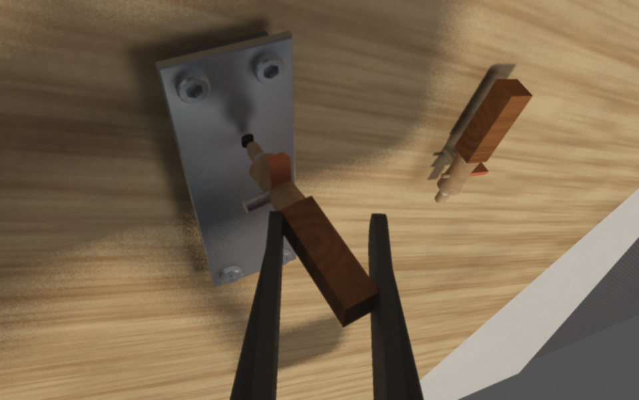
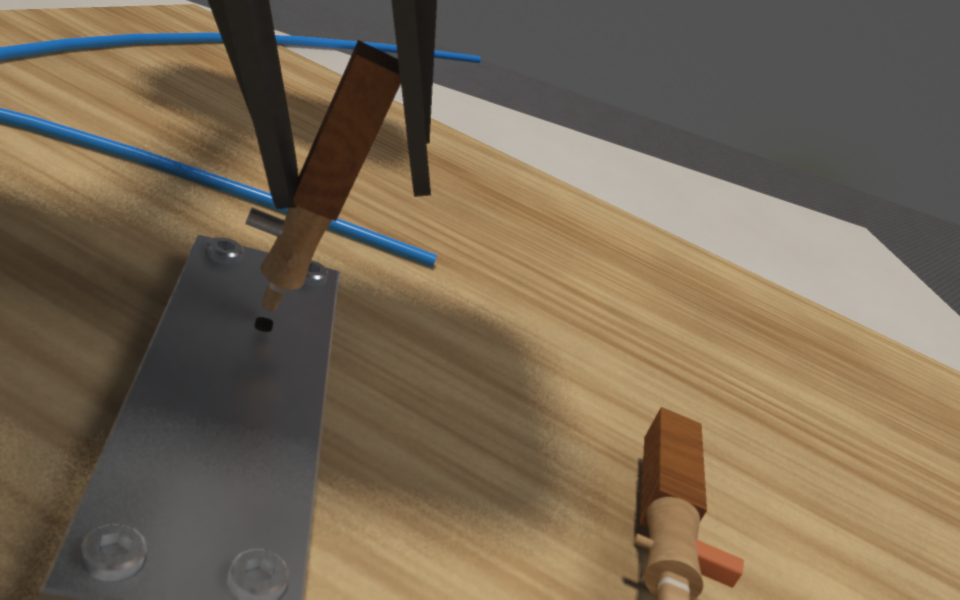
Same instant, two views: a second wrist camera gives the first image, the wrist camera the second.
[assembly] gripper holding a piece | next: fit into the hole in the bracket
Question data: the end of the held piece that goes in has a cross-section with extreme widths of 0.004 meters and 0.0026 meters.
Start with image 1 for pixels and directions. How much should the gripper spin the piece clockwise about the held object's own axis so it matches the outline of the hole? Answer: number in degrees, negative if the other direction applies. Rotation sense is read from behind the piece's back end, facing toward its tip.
0
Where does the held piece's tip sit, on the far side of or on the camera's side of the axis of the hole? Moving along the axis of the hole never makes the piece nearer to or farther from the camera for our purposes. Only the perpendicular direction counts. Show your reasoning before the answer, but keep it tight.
Image 1: tip at [251, 147], hole at [247, 140]
Image 2: tip at [268, 304], hole at [263, 324]
Let g be the gap along the axis, d the offset away from image 1's camera, and s the offset to the right in image 1
s ≈ 0.2 mm
In image 1 it looks 1.6 mm out along the axis: 0.74 g + 0.67 d = 1.6
In image 2 it looks 3.2 mm out along the axis: 0.84 g - 0.52 d + 0.12 s = 3.2
Solving: g = 3.1 mm, d = -1.1 mm
Answer: camera's side
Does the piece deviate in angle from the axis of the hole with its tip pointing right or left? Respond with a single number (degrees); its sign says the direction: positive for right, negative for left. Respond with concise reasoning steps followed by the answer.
Tip at [251, 147]
30 mm back along its center line: [321, 251]
If it were straight, that would be at [302, 257]
The difference has a component of 19.9 px right
At about 5.27 px/mm, that's 19.9 / 5.27 = 3.8 mm
Its back end leans asin(3.8 / 30) = 7° that way, so its tip points left
Answer: -7
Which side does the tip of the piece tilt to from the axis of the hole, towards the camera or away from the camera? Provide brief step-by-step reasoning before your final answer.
Tip at [251, 147]
30 mm back along its center line: [321, 251]
If it were straight, that would be at [302, 257]
The difference has a component of 4.1 px away from the camera
At about 2.57 px/mm, that's 4.1 / 2.57 = 1.6 mm
Its back end leans asin(1.6 / 30) = 3° that way, so its tip points towards the camera
Answer: towards
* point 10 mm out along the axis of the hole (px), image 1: [262, 173]
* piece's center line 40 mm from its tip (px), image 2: [369, 83]
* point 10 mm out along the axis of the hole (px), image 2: [278, 271]
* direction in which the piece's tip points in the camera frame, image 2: [-0.46, 0.78, 0.43]
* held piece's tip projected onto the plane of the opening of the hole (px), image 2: [264, 320]
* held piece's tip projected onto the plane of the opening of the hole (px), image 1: [247, 137]
